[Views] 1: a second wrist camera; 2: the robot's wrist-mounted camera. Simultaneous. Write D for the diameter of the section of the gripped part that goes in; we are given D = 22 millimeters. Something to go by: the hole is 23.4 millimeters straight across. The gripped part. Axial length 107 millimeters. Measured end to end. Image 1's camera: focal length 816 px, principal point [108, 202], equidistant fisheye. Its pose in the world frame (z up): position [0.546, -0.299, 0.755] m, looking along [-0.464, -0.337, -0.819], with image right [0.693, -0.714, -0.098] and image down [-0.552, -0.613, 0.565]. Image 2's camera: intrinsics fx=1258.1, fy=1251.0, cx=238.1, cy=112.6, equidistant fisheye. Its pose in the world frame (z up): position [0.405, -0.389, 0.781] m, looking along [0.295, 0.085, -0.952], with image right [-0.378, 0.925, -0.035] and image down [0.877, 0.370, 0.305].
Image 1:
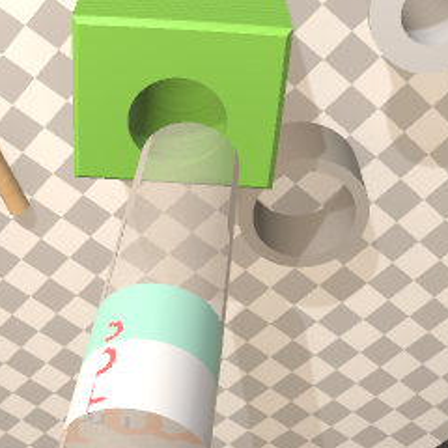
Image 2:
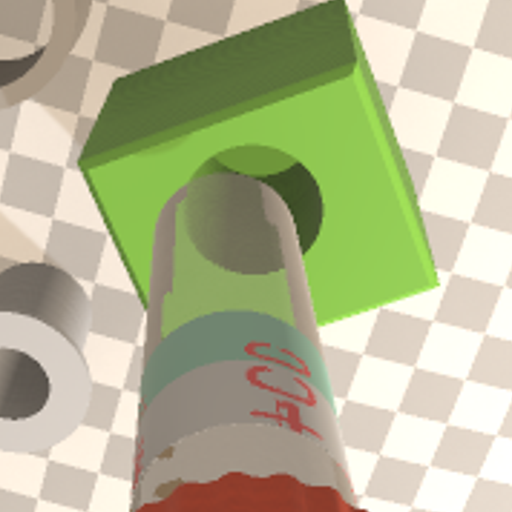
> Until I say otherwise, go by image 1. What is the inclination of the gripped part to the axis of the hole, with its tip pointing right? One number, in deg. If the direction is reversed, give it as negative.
5
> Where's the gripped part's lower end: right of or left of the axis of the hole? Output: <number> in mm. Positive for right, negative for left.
3.2
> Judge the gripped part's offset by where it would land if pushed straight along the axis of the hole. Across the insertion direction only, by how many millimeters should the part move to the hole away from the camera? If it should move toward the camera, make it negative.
-2.5 mm
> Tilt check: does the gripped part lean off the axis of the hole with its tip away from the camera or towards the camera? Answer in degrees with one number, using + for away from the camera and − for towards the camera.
-1
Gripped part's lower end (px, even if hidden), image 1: [190, 163]
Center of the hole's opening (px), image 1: [177, 122]
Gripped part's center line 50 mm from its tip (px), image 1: [160, 320]
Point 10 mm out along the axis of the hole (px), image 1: [176, 144]
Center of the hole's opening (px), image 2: [252, 211]
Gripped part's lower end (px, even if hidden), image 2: [225, 238]
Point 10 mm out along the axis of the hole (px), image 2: [251, 234]
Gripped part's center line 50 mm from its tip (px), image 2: [234, 384]
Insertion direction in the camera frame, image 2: [0.03, -0.31, 0.95]
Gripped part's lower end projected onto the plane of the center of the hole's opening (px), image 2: [228, 205]
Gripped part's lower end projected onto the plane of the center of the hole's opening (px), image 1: [190, 132]
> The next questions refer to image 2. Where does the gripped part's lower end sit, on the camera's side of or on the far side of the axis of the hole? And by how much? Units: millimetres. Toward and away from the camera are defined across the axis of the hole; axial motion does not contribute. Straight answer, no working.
Camera's side, 0.7 mm
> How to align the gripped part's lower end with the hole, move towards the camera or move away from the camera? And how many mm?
Away, 0.7 mm
